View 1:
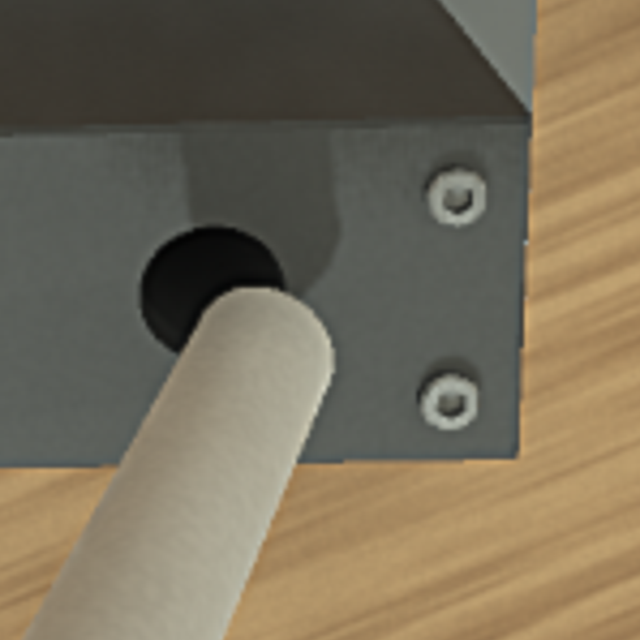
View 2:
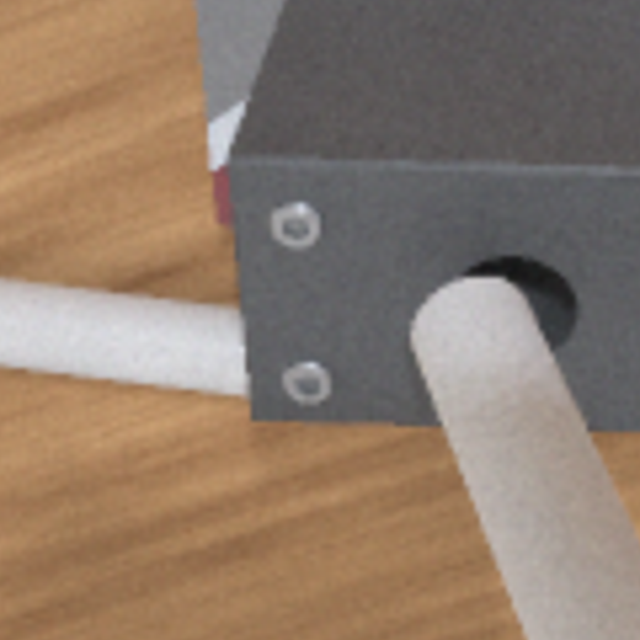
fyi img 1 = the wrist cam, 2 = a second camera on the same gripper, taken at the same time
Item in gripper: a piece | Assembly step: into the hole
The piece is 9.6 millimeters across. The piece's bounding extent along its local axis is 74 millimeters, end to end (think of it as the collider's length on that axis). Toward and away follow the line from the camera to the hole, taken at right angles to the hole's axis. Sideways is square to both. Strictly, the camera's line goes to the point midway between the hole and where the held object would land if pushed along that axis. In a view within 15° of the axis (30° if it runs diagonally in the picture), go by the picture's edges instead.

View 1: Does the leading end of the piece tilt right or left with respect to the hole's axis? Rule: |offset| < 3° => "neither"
right
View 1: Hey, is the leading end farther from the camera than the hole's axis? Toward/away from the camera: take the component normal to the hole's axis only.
yes
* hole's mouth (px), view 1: [212, 294]
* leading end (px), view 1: [264, 351]
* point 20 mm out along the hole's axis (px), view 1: [260, 432]
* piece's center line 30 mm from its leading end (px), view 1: [156, 573]
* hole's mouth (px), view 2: [513, 309]
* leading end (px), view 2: [470, 326]
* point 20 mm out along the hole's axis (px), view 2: [487, 479]
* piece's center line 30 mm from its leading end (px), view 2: [586, 593]
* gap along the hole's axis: 4.9 mm
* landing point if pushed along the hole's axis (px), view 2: [477, 287]
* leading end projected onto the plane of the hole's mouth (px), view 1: [252, 319]
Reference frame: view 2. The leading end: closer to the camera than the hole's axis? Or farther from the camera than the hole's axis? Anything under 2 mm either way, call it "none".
none
